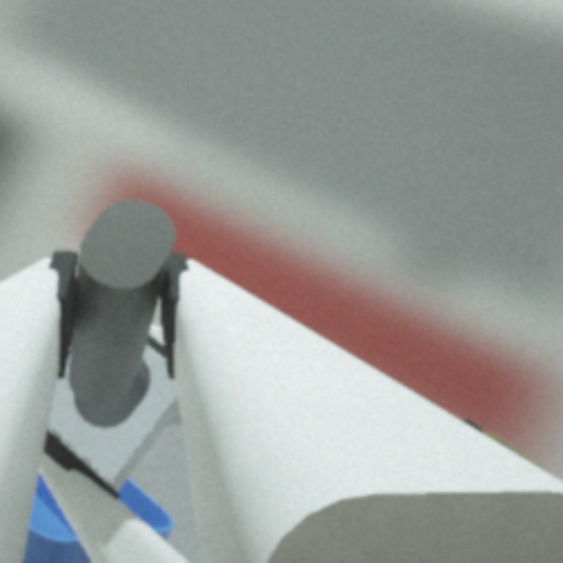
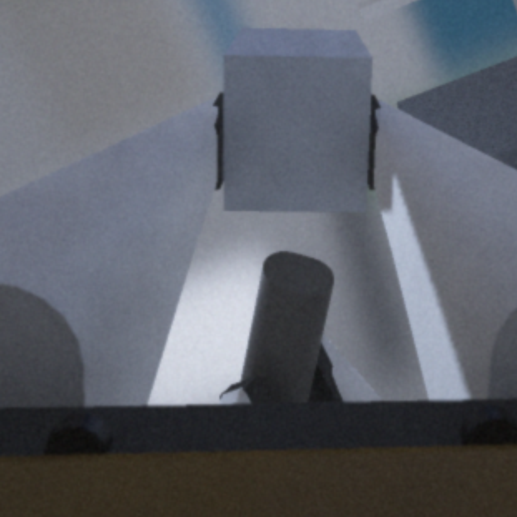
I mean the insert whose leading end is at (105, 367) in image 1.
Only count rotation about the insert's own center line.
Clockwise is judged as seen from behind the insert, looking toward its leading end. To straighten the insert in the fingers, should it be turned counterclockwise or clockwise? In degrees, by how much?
counterclockwise, 27 deg
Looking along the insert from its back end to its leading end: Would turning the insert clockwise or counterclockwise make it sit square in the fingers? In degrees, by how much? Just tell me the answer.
counterclockwise, 27 deg
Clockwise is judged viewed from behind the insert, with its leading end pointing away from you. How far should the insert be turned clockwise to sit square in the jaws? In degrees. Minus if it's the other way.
-27
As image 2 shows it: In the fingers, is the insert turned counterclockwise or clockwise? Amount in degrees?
counterclockwise, 27 deg
